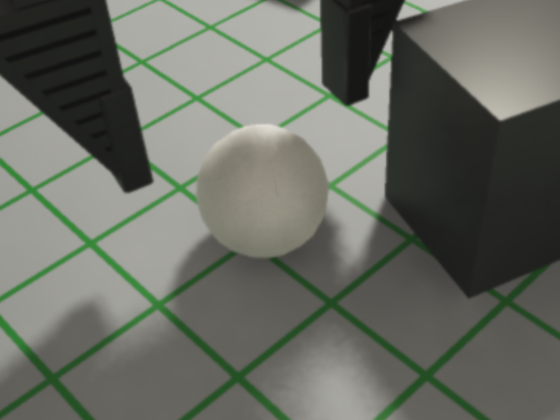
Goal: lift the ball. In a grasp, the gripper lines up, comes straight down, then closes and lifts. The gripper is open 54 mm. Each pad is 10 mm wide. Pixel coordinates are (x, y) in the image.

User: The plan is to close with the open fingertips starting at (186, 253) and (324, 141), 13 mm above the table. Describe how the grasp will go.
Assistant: It's held firmly, and lifts cleanly.
